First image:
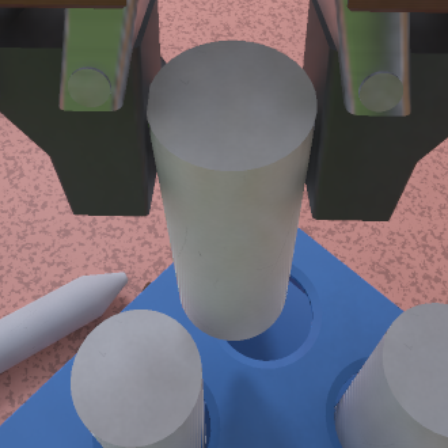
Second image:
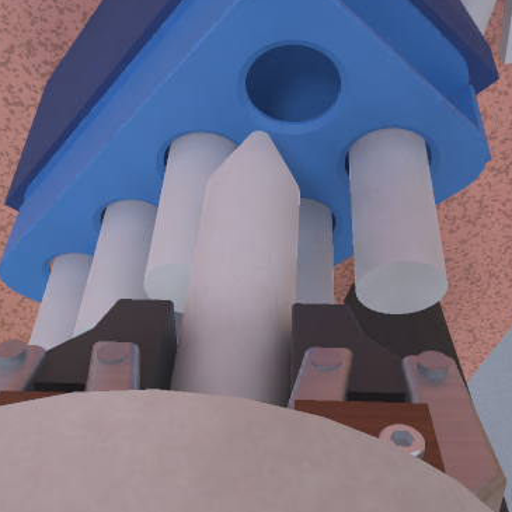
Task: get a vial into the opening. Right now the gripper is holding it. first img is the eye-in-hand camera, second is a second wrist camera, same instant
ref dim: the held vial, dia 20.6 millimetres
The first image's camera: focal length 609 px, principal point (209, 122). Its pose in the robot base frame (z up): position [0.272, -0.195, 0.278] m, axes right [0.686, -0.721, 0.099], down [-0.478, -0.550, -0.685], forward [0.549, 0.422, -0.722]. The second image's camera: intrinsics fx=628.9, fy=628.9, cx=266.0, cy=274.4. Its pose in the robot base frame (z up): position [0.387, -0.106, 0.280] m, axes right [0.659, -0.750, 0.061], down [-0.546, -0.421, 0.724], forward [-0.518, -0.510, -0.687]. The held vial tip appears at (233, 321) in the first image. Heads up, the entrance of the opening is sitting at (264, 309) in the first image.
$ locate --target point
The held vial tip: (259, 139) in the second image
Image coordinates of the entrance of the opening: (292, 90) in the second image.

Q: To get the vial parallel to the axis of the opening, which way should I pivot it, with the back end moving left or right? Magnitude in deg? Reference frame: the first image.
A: 2 degrees right
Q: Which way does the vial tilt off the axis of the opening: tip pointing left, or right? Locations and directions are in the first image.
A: right
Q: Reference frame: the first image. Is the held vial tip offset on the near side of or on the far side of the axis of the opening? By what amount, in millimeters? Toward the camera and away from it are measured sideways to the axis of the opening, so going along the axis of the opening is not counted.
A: 8 mm to the near side
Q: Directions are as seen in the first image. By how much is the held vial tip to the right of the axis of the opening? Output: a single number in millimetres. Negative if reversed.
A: -7
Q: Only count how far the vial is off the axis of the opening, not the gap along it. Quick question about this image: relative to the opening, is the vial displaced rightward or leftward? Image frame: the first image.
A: It's displaced leftward.
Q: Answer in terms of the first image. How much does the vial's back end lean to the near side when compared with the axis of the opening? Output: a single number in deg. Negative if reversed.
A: -1
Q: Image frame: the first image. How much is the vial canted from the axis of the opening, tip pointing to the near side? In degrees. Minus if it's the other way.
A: 1
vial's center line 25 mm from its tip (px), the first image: (232, 272)
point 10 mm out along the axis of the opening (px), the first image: (267, 292)
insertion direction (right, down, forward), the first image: [0.01, 0.60, 0.80]
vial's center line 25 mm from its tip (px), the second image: (250, 216)
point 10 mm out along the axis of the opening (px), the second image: (292, 117)
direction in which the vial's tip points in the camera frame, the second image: [0.07, -0.79, 0.61]
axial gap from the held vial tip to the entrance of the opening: 10 mm
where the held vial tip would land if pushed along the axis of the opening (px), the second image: (261, 112)
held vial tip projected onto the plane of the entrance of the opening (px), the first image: (231, 336)
